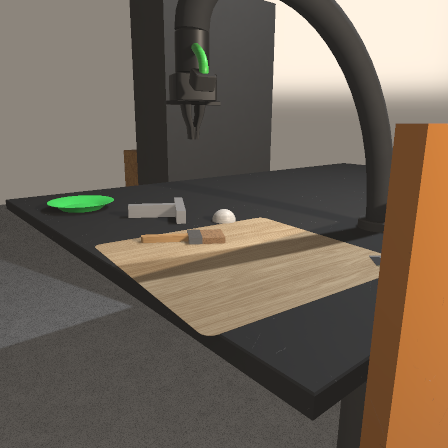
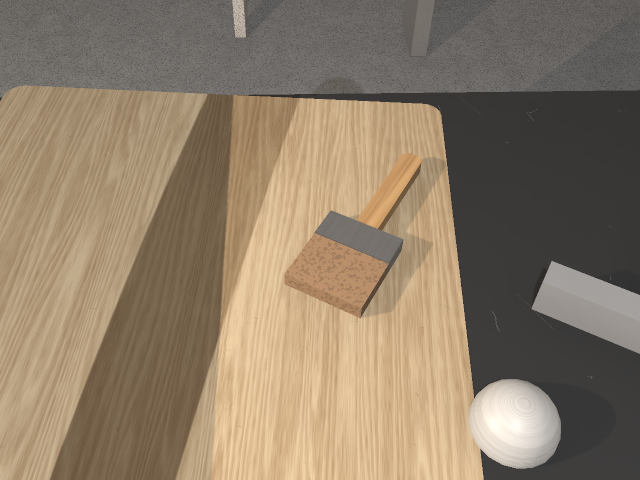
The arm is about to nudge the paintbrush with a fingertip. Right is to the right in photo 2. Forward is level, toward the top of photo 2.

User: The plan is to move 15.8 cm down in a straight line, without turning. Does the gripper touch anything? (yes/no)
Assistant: no
